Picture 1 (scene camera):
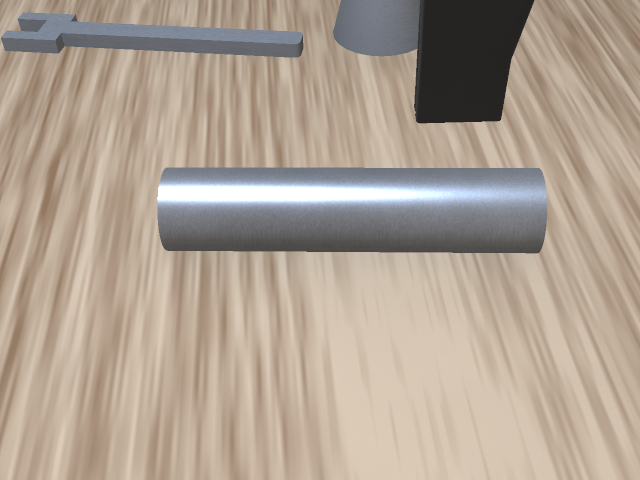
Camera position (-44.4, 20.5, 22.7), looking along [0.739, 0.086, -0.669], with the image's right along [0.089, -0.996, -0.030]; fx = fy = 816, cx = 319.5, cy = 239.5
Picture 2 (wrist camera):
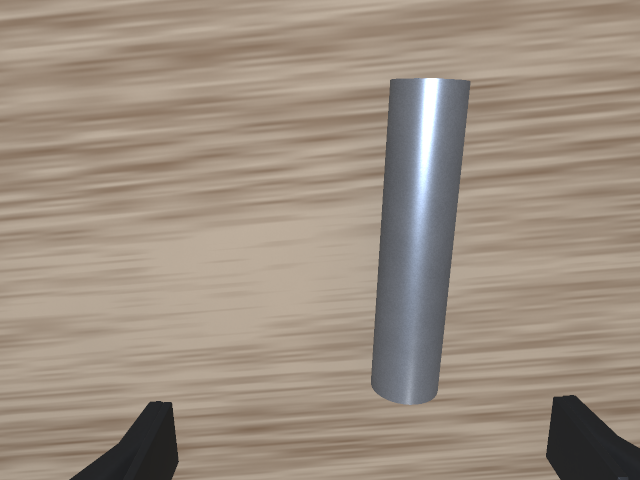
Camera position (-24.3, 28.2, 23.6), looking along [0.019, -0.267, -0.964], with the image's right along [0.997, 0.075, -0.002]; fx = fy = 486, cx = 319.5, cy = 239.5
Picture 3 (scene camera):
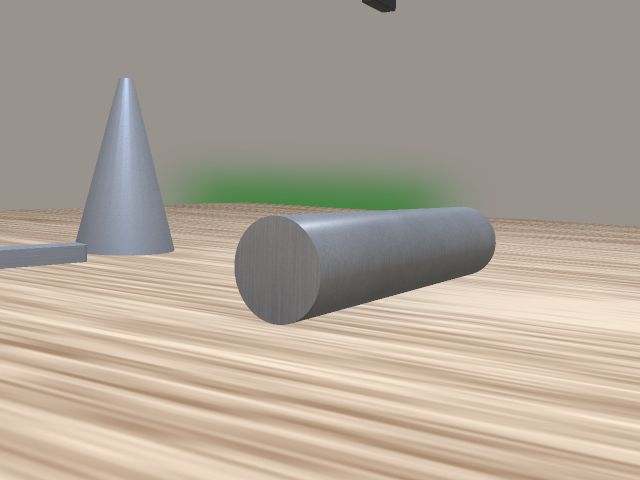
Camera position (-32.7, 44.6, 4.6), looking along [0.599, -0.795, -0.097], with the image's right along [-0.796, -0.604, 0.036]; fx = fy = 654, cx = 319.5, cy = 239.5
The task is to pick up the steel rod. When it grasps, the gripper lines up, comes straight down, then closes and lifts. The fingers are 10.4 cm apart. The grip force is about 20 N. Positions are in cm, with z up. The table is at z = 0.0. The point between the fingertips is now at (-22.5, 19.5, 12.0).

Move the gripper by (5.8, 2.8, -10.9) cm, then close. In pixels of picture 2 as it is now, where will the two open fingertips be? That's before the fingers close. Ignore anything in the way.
(361, 244) and (577, 240)

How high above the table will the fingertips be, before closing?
1.1 cm

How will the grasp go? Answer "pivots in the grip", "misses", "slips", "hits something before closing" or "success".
success

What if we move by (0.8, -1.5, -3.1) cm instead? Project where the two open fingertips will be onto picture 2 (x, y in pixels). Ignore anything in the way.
(225, 412) and (524, 408)

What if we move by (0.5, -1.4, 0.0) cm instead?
(193, 474) and (555, 469)

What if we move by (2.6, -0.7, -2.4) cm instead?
(275, 408) and (589, 404)

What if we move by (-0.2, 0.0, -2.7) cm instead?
(193, 378) and (505, 374)

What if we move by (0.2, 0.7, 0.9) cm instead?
(172, 432) and (578, 426)

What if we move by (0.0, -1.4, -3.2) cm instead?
(202, 407) and (499, 402)
